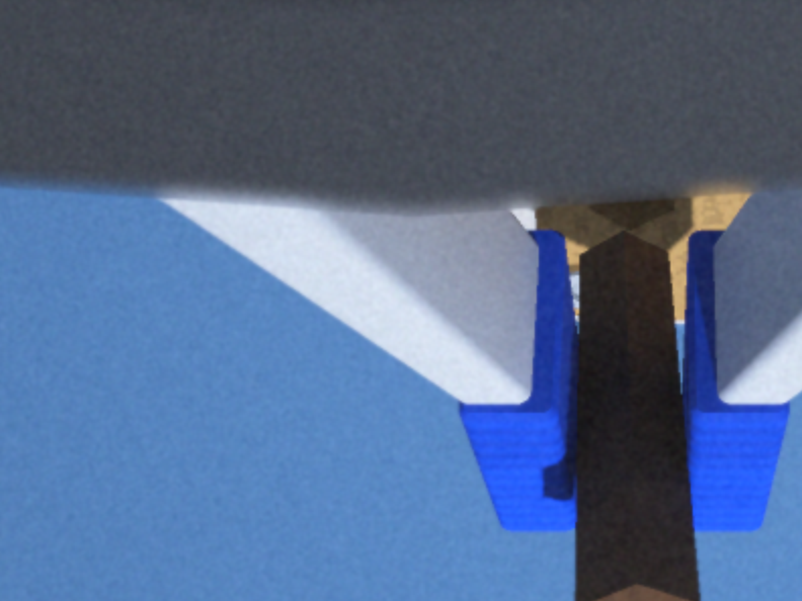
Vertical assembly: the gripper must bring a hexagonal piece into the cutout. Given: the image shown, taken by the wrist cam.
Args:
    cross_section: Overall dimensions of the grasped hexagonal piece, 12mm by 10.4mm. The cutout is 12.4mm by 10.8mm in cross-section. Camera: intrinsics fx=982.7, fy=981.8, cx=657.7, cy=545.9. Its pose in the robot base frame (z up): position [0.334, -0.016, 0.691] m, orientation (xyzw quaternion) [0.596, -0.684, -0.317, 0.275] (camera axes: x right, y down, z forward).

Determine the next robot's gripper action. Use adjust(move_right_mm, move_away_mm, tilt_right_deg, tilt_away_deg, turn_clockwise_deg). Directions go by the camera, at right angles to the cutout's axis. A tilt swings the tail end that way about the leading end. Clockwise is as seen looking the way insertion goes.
adjust(0.4, -4.7, -3, 1, 2)

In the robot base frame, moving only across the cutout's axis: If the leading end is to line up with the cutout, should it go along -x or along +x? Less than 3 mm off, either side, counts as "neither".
+x

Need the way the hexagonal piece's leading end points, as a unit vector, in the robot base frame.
[0.00, 0.05, -1.00]

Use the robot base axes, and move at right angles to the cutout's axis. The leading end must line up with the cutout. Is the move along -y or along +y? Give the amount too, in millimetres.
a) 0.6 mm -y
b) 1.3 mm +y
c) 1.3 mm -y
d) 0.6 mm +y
c

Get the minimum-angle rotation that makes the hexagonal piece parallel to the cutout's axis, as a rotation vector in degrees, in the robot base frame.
[-3, 0, 0]
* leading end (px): (625,275)
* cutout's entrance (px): (631,186)
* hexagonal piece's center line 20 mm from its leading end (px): (629,384)
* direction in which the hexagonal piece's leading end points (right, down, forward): [-0.04, -0.76, 0.65]
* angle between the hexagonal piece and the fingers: 71°

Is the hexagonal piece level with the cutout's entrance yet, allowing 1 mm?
no
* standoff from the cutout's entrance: 12.0 mm
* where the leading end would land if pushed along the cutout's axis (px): (627,220)
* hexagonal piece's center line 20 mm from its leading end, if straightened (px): (620,386)
